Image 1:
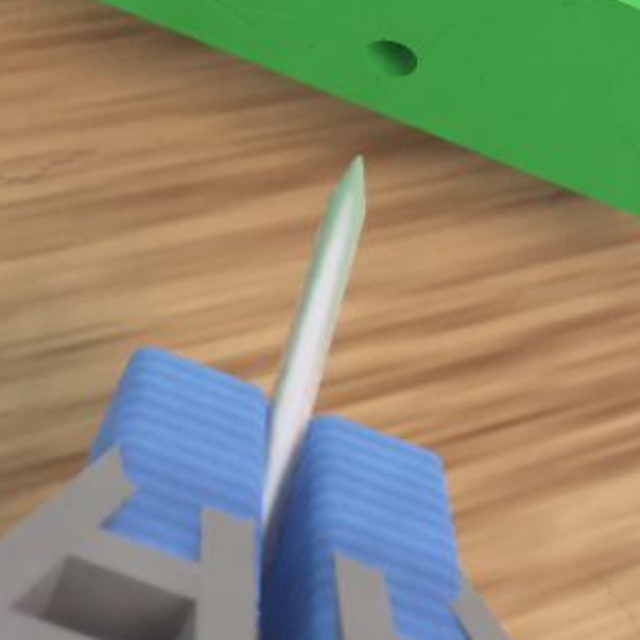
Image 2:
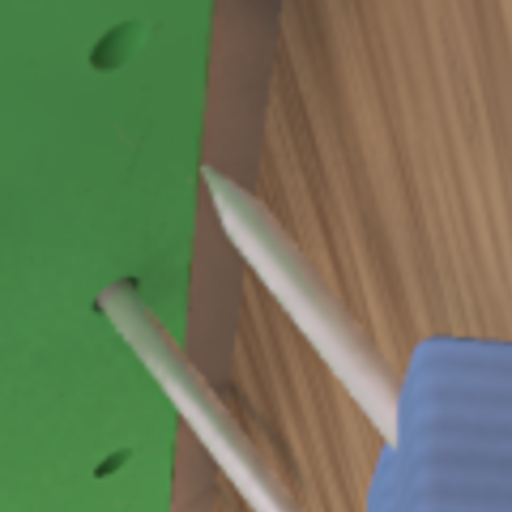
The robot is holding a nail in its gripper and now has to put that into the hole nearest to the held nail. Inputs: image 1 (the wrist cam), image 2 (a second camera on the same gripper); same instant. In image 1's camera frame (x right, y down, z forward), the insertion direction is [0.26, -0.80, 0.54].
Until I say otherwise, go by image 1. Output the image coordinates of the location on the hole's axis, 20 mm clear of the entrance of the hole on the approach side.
(326, 294)
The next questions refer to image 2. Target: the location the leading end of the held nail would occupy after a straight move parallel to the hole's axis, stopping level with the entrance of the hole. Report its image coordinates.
(114, 51)
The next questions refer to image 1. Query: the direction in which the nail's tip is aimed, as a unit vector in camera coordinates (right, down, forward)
[0.26, -0.80, 0.54]
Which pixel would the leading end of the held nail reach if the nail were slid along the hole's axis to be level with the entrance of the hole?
(387, 54)
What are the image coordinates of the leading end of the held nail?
(359, 157)
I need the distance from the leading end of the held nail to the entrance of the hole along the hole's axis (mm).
9.3 mm
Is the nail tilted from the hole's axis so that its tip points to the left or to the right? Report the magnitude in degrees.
0°
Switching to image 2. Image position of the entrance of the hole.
(119, 45)
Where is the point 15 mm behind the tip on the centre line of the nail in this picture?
(358, 363)
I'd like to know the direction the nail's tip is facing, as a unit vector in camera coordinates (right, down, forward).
[-0.60, -0.77, 0.22]
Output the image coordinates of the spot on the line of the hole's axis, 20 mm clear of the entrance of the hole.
(319, 299)
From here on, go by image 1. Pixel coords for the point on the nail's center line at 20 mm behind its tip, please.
(287, 417)
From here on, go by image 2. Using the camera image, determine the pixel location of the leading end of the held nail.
(205, 166)
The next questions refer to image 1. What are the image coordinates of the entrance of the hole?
(390, 58)
